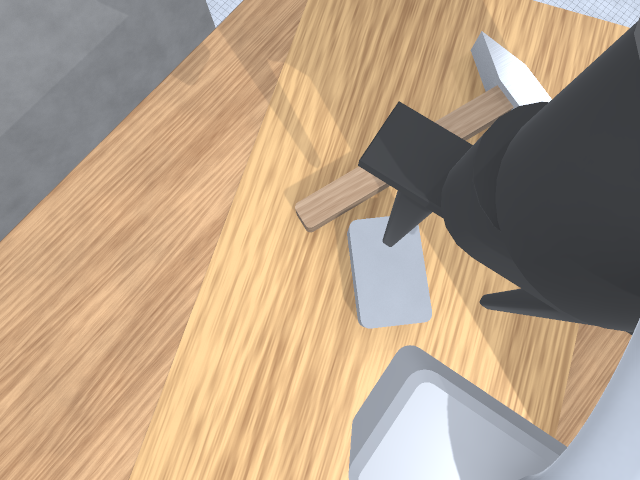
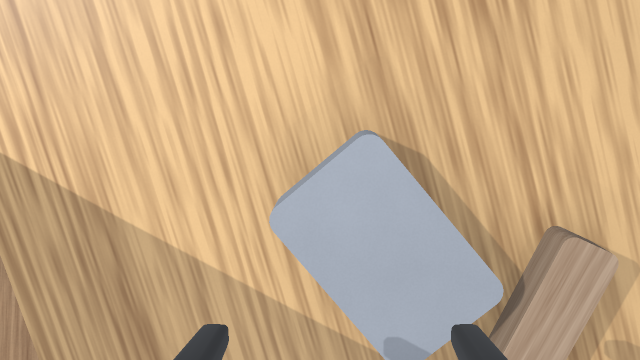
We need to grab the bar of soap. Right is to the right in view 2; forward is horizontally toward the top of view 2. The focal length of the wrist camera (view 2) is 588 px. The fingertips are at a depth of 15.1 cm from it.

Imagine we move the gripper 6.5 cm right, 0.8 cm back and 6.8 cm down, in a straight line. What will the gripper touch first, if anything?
The bar of soap

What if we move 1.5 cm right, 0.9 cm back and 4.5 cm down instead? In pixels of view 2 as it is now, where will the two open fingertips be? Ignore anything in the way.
[299, 307] and [470, 306]

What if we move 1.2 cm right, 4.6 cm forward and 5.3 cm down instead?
[289, 139] and [460, 137]

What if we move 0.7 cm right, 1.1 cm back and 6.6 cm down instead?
[280, 290] and [434, 290]

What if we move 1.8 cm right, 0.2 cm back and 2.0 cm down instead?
[302, 312] and [499, 312]

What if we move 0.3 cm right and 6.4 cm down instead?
[268, 263] and [424, 262]
